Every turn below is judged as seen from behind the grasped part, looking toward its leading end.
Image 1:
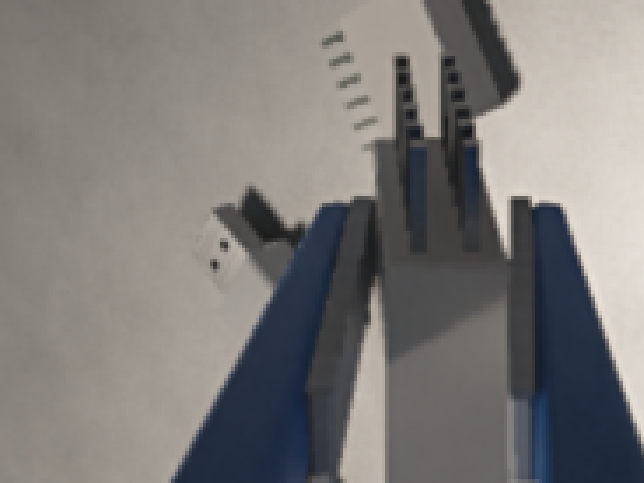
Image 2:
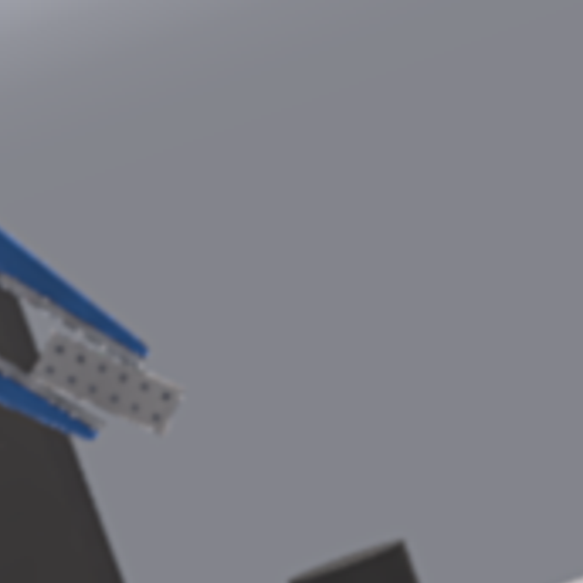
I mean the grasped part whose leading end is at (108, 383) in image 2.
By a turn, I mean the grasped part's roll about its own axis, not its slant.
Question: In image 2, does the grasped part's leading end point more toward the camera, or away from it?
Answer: Toward
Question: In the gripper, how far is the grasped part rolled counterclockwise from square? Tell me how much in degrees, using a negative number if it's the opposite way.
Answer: -8
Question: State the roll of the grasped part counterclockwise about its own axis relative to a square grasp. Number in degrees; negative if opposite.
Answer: -8
